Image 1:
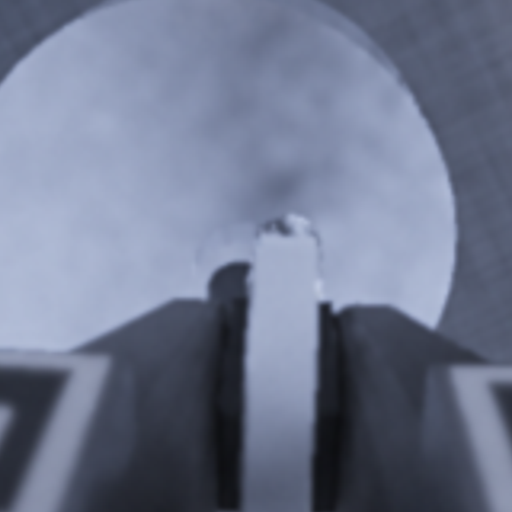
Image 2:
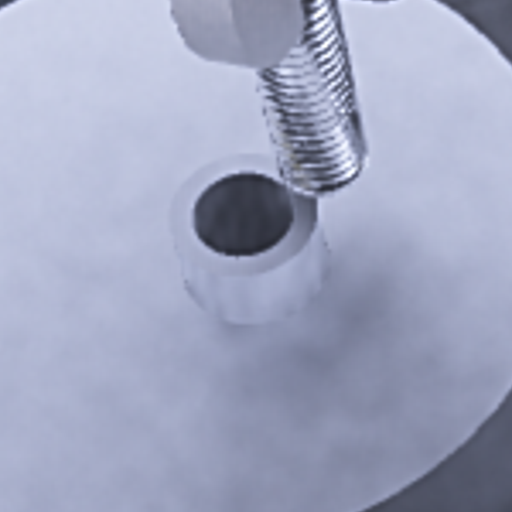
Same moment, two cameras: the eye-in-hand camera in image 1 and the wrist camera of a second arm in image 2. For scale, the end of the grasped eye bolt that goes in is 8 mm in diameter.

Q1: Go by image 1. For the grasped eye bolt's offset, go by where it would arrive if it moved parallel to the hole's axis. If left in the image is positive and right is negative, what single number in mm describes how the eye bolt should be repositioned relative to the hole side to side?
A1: +5 mm
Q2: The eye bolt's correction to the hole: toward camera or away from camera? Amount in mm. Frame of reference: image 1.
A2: Away from camera, 7 mm.
